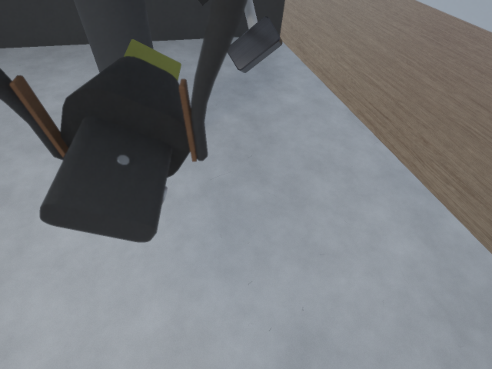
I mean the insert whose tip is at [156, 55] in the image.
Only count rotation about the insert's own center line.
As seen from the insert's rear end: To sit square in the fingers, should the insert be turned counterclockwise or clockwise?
Counterclockwise

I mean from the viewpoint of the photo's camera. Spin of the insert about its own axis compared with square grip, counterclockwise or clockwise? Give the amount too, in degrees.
29° clockwise
